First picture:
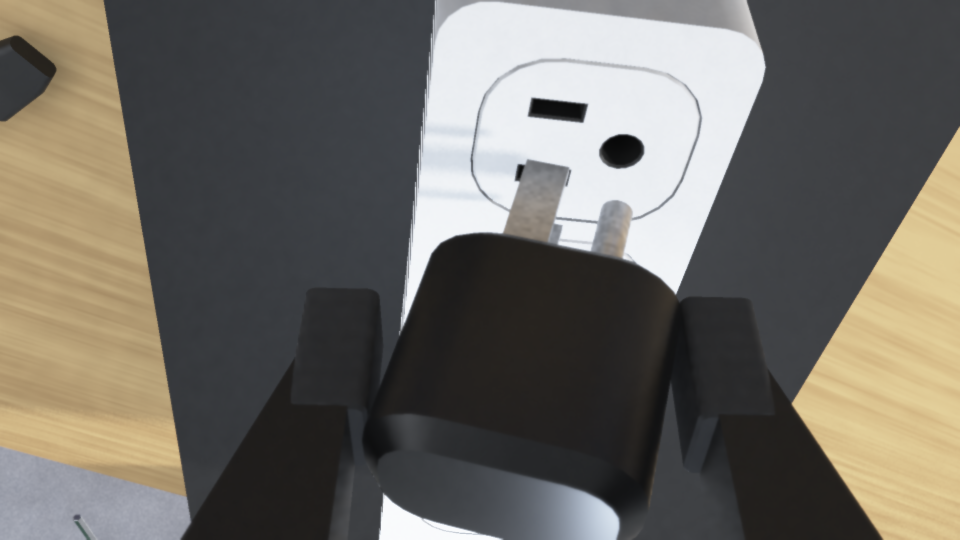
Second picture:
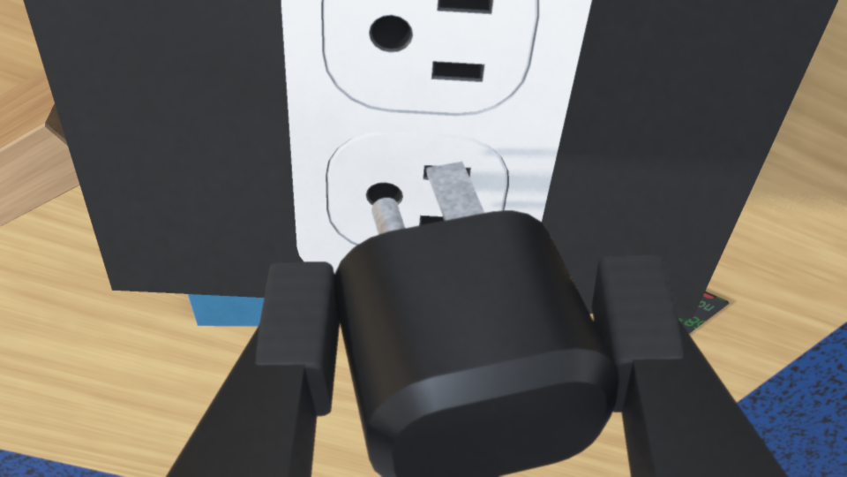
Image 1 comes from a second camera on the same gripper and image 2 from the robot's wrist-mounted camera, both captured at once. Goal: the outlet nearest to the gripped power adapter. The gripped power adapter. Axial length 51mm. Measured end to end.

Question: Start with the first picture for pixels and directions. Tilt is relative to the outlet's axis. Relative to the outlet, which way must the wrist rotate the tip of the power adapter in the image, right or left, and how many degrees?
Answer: Left, 14 degrees
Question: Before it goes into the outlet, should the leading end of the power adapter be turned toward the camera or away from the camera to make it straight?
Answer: away
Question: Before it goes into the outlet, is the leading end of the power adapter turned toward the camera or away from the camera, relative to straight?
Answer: toward
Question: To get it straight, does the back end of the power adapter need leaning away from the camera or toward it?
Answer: Toward the camera
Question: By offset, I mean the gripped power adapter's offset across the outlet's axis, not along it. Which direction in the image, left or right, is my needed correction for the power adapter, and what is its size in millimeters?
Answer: Right, 1 mm
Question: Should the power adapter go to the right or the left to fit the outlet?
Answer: It should go to the right.
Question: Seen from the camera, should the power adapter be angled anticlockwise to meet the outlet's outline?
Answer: No
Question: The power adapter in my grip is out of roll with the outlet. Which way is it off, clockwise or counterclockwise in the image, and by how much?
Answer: Counterclockwise, by 6°.
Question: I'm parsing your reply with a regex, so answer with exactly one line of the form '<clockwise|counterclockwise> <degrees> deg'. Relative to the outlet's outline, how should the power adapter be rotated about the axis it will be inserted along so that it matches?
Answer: clockwise 6 deg
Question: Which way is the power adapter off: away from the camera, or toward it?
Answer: away
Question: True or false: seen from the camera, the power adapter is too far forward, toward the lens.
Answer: False
